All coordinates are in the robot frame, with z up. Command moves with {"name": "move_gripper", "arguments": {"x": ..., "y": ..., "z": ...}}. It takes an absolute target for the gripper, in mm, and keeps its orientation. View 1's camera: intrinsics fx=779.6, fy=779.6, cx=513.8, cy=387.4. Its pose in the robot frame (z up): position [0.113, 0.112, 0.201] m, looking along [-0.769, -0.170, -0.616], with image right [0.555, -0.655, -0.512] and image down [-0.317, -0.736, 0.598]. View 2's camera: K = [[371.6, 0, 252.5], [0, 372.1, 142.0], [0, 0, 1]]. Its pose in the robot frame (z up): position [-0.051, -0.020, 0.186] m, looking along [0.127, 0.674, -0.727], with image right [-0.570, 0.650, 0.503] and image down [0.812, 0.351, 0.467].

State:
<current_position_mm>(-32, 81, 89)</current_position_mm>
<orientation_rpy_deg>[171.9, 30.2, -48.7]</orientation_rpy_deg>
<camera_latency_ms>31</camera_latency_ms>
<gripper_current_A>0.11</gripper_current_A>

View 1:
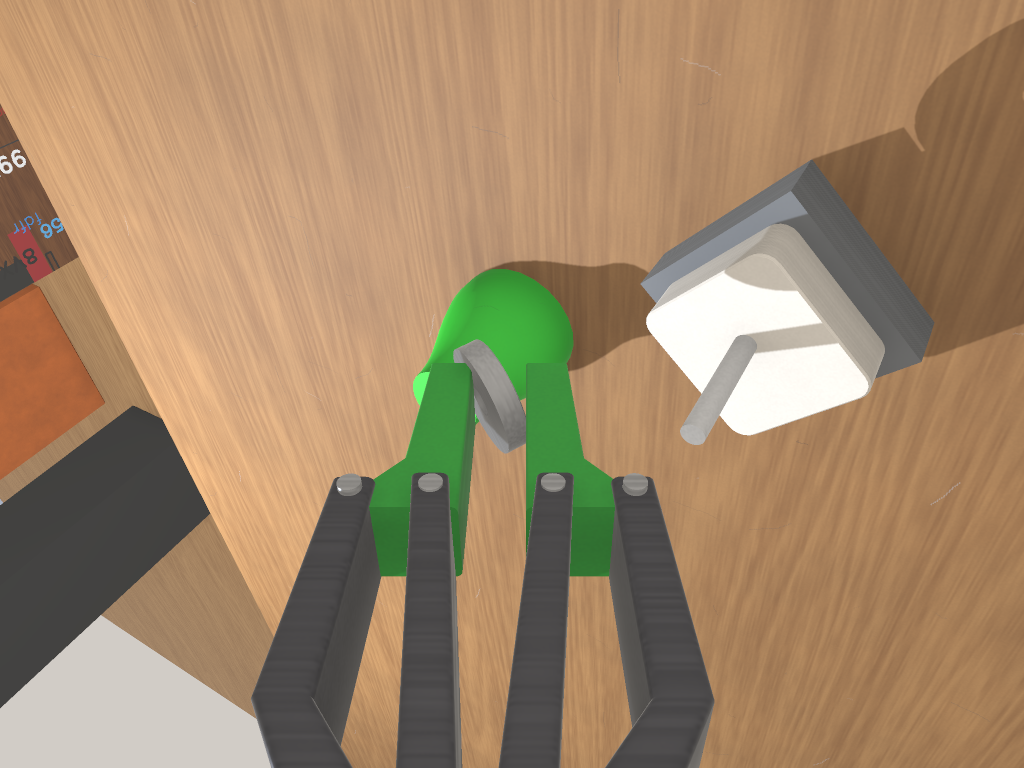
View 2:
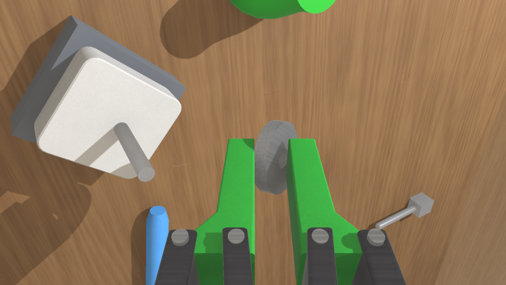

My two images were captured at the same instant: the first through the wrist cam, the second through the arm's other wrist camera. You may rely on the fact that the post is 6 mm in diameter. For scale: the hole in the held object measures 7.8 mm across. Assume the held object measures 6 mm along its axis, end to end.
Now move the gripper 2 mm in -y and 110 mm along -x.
{"name": "move_gripper", "arguments": {"x": -142, "y": 79, "z": 89}}
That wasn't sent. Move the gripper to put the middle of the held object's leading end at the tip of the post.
{"name": "move_gripper", "arguments": {"x": -4, "y": 47, "z": 78}}
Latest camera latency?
31 ms
